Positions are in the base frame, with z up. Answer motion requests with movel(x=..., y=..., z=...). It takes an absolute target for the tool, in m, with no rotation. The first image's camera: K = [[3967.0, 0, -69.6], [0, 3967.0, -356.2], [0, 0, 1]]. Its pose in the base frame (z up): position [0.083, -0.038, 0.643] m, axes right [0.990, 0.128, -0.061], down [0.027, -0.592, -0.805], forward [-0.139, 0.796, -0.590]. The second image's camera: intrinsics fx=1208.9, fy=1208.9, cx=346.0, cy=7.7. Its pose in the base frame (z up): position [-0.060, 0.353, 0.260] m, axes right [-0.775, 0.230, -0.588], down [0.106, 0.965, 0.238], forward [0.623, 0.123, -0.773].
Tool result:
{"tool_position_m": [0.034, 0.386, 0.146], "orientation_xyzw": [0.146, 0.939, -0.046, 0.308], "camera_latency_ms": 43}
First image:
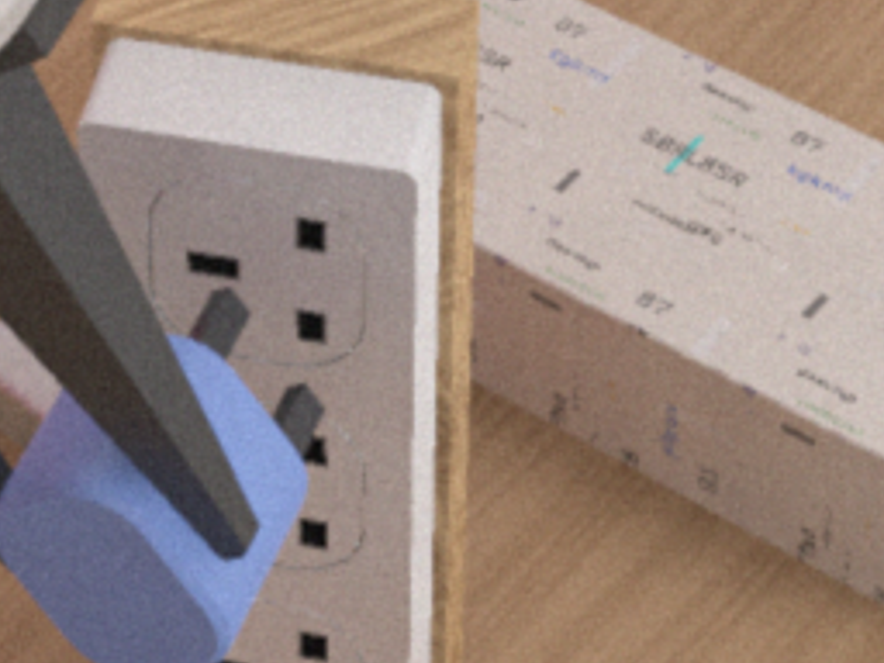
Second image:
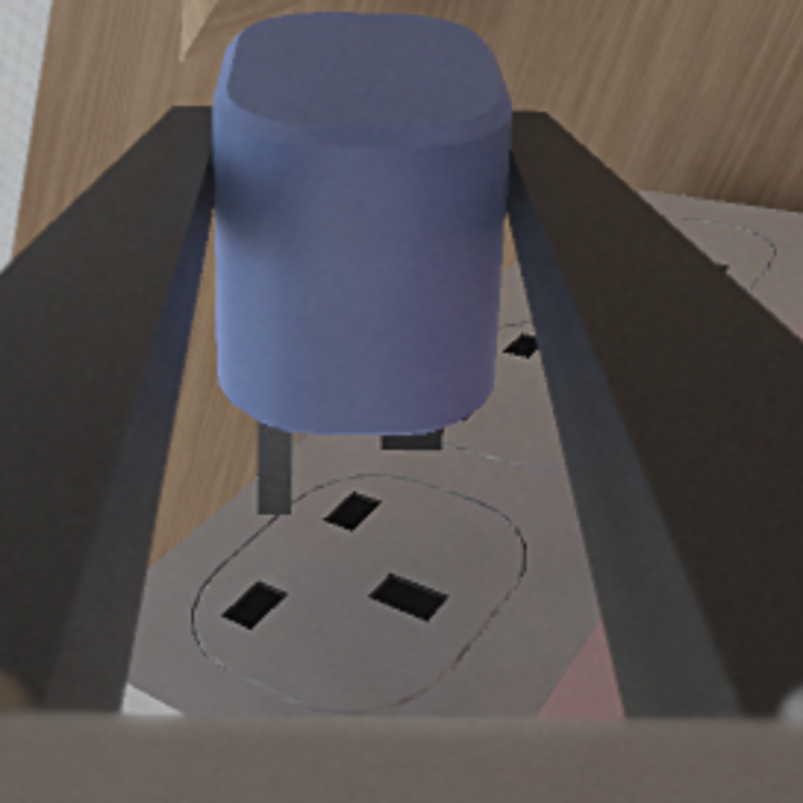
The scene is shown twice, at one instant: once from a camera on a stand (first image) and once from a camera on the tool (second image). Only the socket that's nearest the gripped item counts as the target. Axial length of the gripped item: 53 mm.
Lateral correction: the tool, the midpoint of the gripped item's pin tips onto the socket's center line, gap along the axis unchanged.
movel(x=0.034, y=0.386, z=0.147)

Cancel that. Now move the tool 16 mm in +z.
movel(x=0.034, y=0.386, z=0.162)
